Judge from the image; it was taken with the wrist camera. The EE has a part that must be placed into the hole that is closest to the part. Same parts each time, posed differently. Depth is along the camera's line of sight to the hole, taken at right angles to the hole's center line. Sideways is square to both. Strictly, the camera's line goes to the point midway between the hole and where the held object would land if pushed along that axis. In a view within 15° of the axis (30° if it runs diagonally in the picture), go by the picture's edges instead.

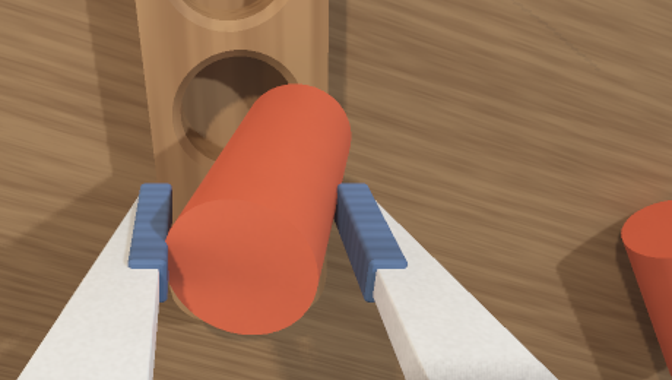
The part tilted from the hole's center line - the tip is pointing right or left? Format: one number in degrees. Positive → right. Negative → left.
+16
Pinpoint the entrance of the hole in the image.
(238, 115)
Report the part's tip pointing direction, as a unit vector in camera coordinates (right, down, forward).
[0.29, -0.44, 0.85]

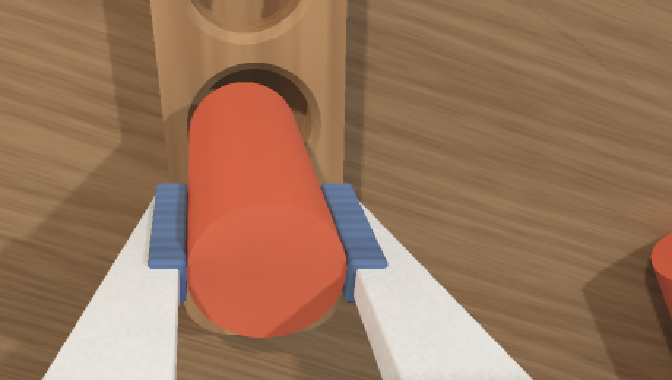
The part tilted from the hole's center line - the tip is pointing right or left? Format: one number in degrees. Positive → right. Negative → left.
-3
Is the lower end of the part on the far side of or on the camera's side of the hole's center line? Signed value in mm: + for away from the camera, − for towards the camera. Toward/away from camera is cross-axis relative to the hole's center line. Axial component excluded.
-3.0
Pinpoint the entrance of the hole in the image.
(253, 128)
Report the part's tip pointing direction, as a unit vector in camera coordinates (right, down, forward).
[0.00, -0.46, 0.89]

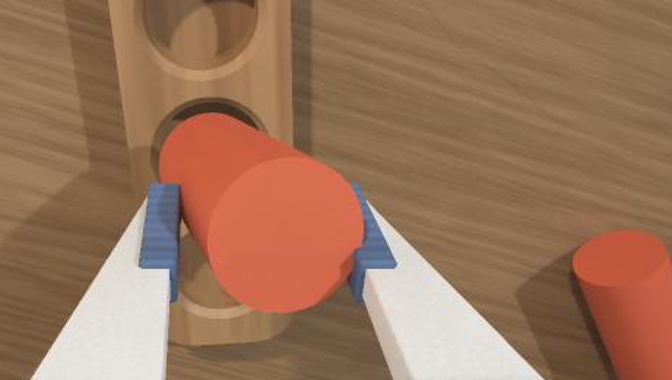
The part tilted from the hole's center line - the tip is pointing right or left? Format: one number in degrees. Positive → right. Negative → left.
-11
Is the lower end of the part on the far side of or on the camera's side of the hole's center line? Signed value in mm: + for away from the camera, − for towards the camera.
-7.1
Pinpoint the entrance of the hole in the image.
(211, 155)
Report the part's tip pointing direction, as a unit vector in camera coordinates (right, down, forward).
[-0.18, -0.24, 0.96]

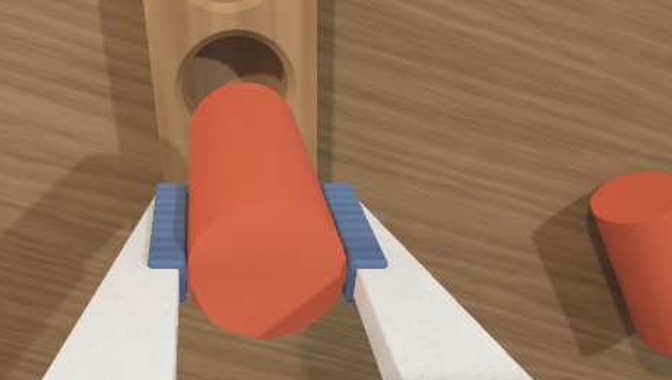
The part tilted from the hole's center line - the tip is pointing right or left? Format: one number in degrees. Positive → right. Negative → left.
0
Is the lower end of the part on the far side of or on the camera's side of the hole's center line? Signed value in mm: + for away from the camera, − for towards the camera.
0.0
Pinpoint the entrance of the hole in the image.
(235, 90)
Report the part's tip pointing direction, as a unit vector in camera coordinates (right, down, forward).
[0.00, -0.46, 0.89]

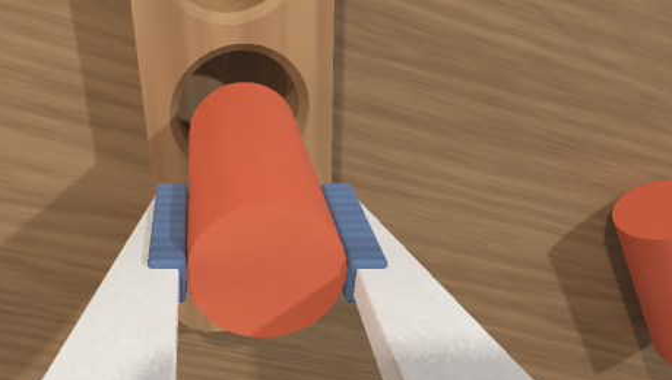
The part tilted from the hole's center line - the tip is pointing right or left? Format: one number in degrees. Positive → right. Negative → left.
+5
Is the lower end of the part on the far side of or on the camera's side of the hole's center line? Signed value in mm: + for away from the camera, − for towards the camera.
+2.5
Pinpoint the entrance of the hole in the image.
(240, 113)
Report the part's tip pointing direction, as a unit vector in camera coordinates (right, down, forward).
[0.00, -0.46, 0.89]

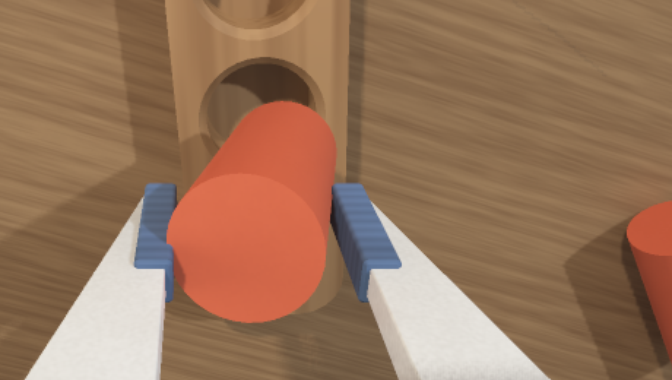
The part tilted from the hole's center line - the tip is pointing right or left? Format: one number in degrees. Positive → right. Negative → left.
+10
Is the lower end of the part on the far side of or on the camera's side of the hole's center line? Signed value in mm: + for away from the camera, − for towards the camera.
+0.9
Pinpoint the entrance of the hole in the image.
(262, 119)
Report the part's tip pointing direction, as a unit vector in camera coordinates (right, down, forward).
[0.22, -0.32, 0.92]
